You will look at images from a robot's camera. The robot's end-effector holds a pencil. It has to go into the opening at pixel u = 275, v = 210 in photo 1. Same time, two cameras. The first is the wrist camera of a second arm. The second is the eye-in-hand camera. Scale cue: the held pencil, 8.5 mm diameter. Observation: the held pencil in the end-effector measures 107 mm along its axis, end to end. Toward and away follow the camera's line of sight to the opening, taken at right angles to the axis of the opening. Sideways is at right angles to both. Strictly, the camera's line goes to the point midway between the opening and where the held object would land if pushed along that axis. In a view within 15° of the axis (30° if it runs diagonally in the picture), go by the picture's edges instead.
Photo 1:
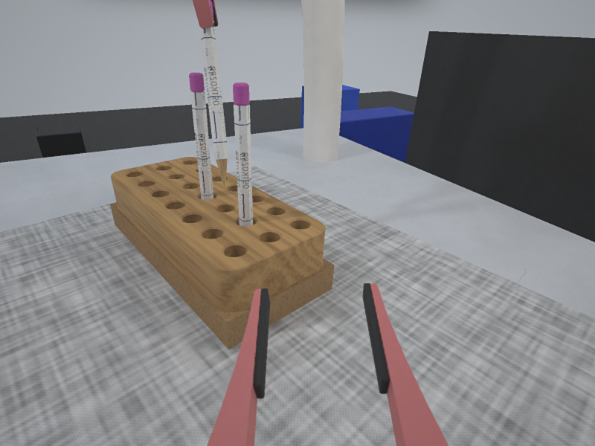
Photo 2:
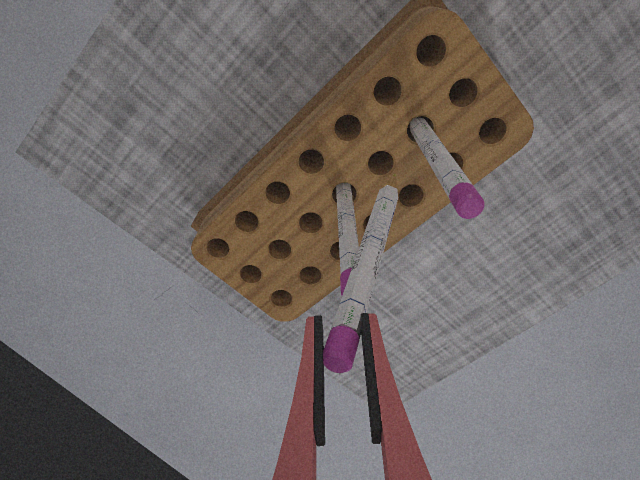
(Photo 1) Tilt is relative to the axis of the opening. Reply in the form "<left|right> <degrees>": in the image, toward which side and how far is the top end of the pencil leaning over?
left 4
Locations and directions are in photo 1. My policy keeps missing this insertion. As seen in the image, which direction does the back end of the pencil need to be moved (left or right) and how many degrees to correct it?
Right, 4 degrees
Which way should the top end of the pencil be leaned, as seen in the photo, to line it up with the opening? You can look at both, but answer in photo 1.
Right
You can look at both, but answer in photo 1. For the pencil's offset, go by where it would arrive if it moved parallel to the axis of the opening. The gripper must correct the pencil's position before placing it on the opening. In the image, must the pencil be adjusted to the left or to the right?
To the right
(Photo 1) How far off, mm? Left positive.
32.5 mm
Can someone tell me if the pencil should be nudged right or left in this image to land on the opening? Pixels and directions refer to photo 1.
It should be nudged right.
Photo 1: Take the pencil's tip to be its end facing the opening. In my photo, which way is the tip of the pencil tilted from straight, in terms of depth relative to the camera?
Toward the camera
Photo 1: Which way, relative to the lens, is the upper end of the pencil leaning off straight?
Away from the lens
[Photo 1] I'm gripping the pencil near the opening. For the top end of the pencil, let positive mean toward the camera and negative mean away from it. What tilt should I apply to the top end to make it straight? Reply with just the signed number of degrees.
16
